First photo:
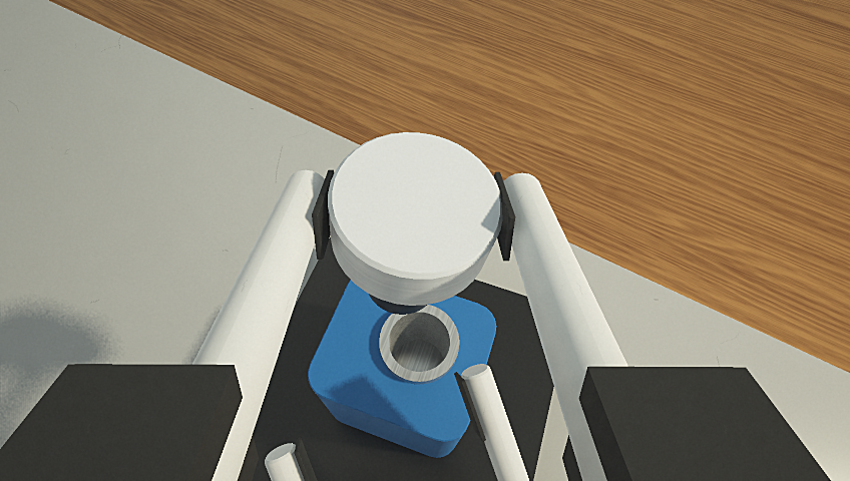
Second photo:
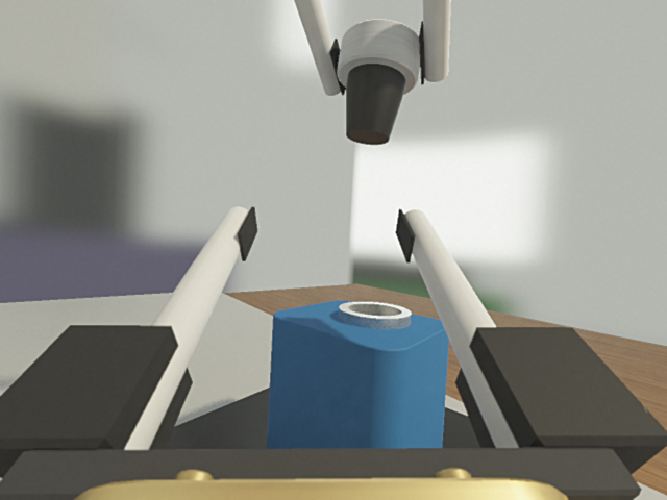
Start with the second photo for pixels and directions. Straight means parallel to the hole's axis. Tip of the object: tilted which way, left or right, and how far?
6° to the left
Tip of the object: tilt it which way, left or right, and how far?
6° to the right
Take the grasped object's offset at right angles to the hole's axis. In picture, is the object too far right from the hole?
No
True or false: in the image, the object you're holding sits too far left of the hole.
True
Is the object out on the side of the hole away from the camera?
No
